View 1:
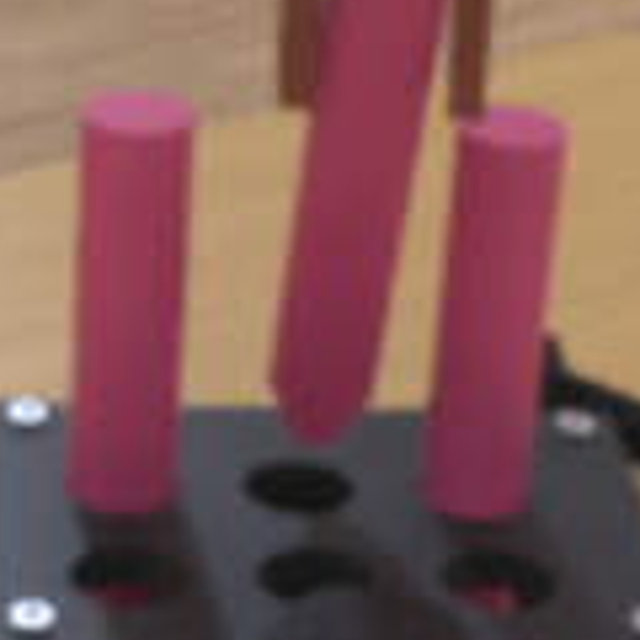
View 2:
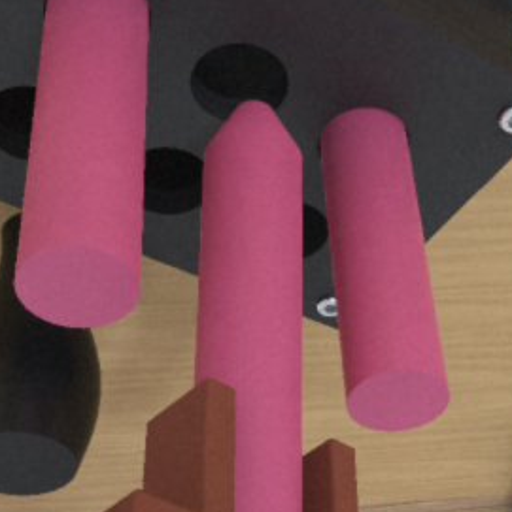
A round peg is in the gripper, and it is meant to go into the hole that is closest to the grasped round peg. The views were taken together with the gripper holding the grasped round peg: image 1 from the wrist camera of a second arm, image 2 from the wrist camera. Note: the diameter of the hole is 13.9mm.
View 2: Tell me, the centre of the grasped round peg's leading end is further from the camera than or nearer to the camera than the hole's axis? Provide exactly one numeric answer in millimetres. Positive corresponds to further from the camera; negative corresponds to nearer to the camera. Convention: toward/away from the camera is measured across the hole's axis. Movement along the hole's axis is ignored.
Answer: -0.4
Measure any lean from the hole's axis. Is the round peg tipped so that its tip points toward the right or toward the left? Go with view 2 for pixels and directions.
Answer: Its tip points toward the right.
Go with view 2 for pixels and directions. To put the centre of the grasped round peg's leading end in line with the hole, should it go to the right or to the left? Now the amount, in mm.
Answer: Left, 1.8 mm
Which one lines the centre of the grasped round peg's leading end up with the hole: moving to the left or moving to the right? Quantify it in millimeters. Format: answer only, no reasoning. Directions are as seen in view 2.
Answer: Left, 1.8 mm
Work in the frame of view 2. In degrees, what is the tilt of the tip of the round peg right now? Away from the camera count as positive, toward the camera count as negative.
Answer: -10°
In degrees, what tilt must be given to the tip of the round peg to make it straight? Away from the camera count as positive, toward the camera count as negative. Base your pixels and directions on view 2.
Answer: +10°
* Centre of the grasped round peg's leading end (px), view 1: (312, 433)
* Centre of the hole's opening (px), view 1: (298, 487)
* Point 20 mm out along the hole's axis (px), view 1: (310, 340)
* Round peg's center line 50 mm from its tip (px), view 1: (373, 80)
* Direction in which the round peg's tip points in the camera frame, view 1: [-0.16, 0.79, 0.60]
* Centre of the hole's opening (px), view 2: (239, 84)
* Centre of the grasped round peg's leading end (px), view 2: (254, 113)
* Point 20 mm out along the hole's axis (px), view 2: (243, 182)
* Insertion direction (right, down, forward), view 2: [-0.09, -0.80, 0.59]
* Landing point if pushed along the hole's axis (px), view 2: (252, 81)
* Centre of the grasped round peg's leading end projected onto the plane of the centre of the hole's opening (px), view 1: (308, 482)
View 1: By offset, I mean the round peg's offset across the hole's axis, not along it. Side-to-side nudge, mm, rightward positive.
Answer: -1.2 mm
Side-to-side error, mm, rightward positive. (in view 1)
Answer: 1.2 mm
